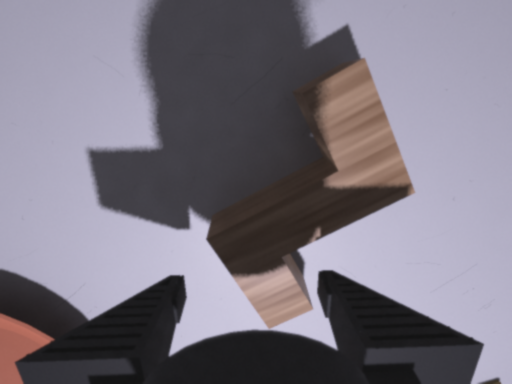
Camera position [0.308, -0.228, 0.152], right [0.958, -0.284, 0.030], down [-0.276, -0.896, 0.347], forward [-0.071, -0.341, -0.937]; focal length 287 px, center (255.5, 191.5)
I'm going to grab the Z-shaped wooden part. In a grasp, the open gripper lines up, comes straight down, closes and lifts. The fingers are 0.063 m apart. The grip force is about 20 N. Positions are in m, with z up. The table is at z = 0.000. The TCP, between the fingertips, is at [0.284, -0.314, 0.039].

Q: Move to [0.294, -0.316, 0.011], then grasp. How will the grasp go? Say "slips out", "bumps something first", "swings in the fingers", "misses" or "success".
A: success

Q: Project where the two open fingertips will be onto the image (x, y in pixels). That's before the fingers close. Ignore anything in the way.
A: [212, 253] and [323, 249]
